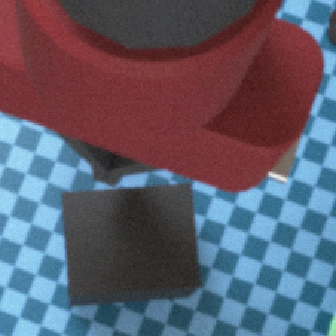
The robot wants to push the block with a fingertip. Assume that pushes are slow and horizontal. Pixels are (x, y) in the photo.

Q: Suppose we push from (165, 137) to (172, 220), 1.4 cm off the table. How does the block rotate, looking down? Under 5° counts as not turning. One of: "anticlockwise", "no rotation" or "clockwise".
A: clockwise
